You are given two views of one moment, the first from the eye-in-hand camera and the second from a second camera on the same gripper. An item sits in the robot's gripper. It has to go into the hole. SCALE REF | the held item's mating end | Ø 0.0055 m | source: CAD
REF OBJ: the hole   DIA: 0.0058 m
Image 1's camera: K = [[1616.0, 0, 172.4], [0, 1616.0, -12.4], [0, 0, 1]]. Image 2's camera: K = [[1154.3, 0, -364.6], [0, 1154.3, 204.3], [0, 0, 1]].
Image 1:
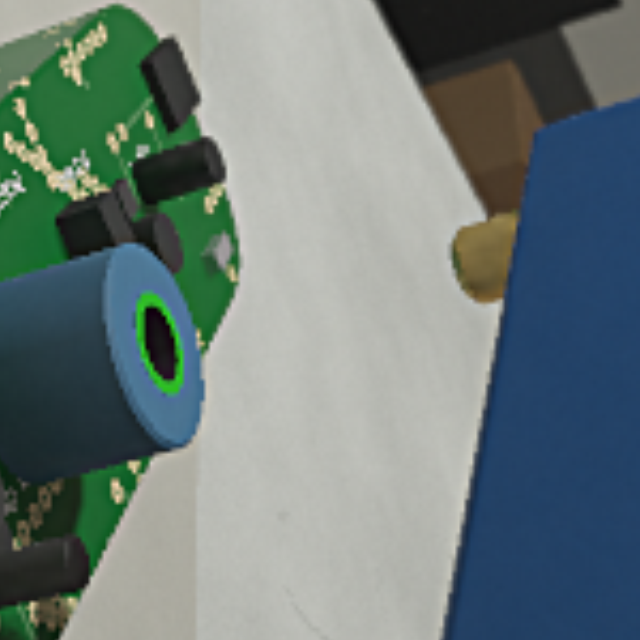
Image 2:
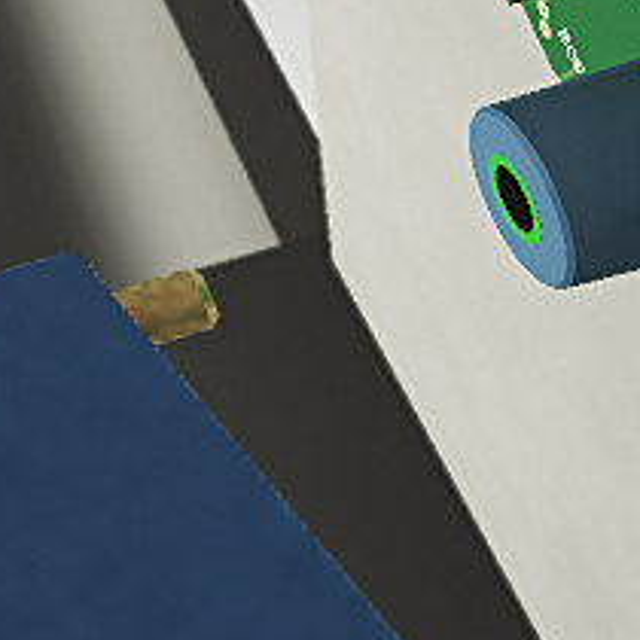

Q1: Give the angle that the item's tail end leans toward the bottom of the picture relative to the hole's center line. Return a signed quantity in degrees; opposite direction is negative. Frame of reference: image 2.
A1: +1.9
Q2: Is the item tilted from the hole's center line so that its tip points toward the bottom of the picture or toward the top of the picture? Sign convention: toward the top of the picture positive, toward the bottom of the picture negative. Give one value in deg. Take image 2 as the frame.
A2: +1.9
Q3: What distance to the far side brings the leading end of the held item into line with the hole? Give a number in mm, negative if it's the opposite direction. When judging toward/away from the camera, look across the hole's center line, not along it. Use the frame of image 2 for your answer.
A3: +0.5
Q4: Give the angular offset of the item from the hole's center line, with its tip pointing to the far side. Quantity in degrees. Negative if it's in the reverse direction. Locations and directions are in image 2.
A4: -1.1
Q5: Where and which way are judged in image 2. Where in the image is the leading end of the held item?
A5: (209, 294)
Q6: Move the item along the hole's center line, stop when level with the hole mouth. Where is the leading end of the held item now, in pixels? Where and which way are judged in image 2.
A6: (520, 207)
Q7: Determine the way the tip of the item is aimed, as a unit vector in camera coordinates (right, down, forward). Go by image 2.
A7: [0.87, -0.35, -0.34]
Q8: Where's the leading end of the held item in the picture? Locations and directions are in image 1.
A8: (460, 269)
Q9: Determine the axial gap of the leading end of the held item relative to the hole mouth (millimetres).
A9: 23.6
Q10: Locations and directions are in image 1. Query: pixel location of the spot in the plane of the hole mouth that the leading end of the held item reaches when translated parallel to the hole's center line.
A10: (159, 353)
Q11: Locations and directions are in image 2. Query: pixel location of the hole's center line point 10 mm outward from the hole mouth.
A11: (377, 237)
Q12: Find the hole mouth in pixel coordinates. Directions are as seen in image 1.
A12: (159, 343)
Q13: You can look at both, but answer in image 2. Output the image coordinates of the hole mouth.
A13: (514, 198)
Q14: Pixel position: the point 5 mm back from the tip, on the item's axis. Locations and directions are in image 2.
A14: (150, 313)
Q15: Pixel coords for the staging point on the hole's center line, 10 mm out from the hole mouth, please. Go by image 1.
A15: (281, 308)
